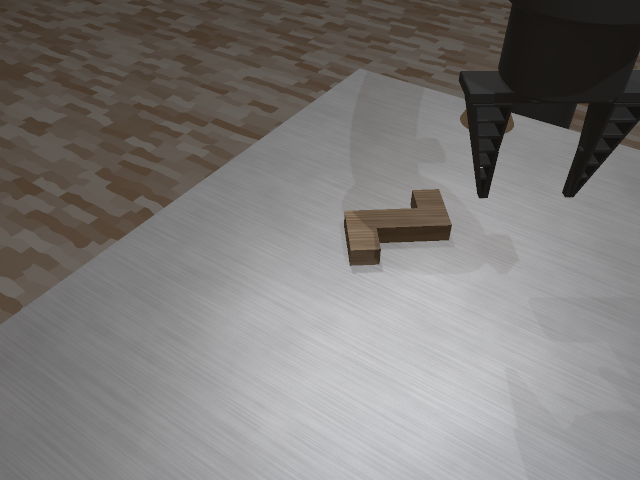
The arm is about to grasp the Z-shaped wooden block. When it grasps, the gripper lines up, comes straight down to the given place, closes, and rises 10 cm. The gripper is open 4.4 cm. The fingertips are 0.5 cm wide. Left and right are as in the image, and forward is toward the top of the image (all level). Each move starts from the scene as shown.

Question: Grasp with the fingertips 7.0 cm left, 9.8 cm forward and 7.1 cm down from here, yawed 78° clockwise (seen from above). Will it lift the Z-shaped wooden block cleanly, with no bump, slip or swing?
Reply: No.

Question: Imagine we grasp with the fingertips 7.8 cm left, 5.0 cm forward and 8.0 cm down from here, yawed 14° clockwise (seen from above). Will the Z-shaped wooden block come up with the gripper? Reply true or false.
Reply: true

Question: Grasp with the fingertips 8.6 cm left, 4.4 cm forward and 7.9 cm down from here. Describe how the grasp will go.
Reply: It's held firmly, and lifts cleanly.
